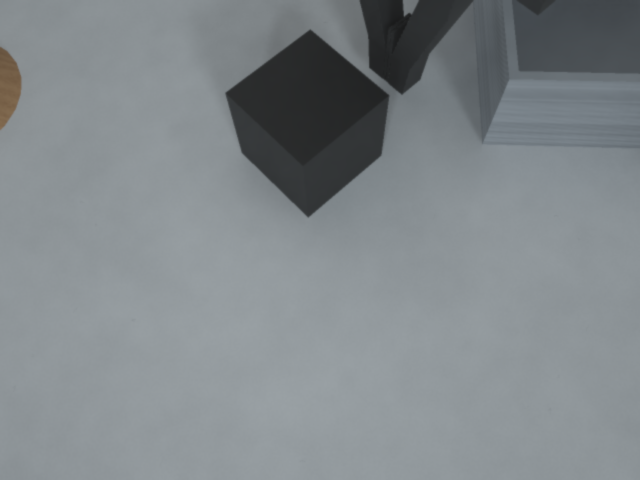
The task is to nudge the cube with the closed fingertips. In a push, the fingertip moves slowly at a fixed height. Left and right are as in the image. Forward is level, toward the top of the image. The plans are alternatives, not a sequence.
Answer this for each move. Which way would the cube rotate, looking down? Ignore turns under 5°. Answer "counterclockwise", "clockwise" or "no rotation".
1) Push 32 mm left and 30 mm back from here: no rotation
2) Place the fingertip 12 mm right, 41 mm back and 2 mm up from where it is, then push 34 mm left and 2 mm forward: no rotation
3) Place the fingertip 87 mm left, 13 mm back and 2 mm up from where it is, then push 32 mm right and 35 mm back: counterclockwise
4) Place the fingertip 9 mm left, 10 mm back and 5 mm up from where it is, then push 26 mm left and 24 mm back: no rotation
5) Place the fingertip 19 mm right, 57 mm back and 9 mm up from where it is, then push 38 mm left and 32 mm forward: counterclockwise
